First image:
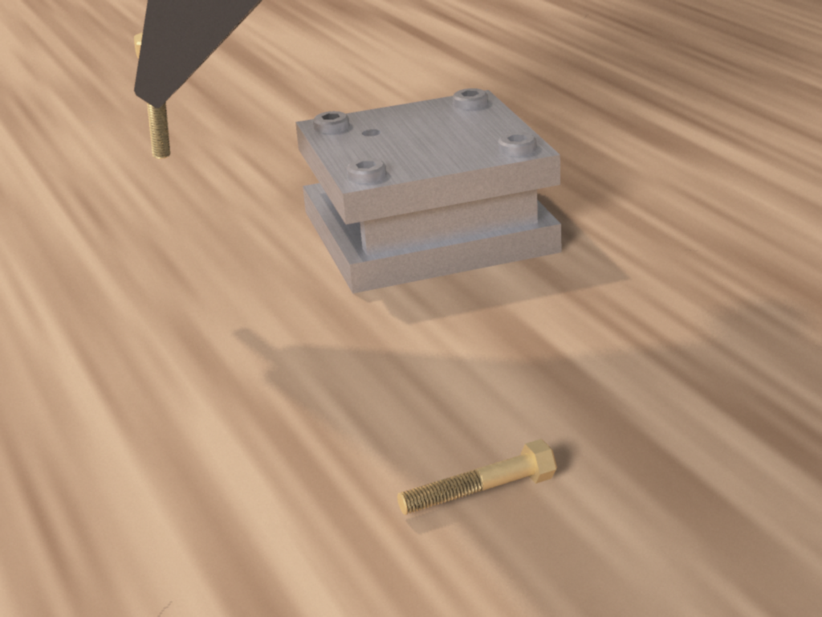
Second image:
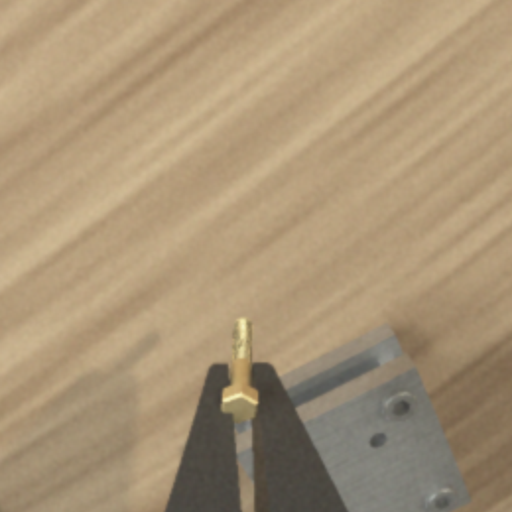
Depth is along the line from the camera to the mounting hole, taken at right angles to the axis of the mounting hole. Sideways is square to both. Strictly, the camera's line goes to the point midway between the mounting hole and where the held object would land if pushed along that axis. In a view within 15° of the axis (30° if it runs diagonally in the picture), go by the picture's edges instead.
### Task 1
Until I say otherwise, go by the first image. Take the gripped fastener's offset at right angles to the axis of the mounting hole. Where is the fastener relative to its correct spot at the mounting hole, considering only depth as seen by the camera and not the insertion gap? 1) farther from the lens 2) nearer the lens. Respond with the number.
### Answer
2
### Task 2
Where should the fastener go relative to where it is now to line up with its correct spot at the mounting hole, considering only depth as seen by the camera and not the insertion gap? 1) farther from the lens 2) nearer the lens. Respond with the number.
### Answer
1
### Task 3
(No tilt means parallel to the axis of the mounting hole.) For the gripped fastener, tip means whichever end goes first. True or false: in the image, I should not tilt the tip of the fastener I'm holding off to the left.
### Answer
True
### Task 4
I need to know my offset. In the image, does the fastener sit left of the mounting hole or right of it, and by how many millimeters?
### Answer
Left of it, 35.6 mm
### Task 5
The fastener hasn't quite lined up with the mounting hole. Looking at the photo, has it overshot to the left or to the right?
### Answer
It has overshot to the left.
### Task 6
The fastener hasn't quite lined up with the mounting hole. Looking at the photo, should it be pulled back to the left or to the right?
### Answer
It should be pulled back to the right.
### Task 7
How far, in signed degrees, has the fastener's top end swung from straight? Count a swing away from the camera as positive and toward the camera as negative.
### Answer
-10°
